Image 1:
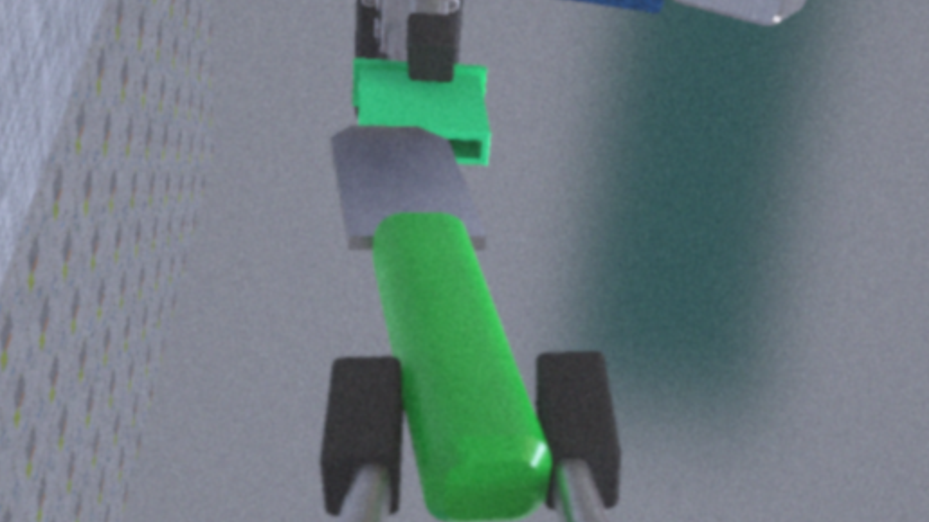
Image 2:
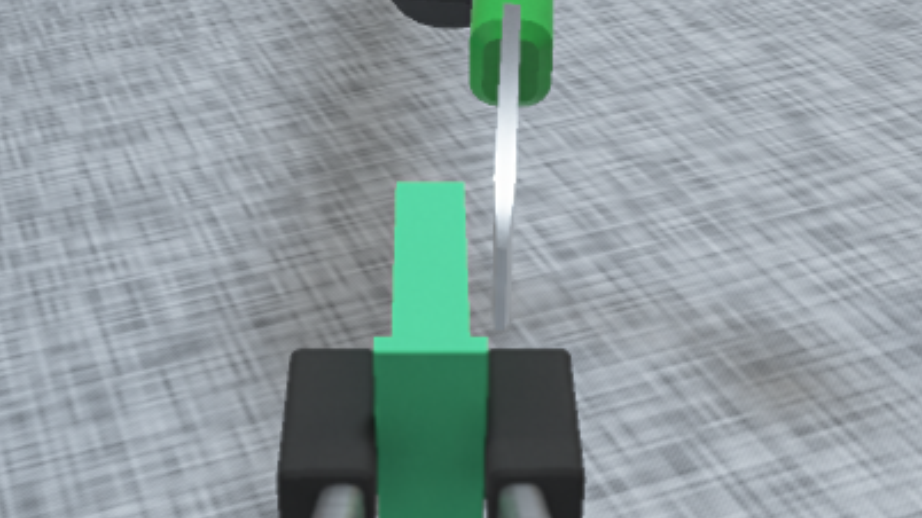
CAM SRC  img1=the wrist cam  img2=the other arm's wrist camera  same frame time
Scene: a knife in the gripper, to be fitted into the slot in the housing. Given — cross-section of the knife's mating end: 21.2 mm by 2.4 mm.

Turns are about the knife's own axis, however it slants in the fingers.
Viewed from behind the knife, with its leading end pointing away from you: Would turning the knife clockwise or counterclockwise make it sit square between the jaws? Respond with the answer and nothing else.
counterclockwise
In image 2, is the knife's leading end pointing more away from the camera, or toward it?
toward
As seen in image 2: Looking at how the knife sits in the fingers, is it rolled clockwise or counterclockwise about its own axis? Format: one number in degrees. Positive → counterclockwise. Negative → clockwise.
5.4
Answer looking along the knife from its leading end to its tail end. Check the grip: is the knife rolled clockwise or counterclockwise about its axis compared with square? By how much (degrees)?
5.4° counterclockwise
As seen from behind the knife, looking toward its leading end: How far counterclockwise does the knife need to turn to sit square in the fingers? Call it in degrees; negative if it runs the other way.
5.4
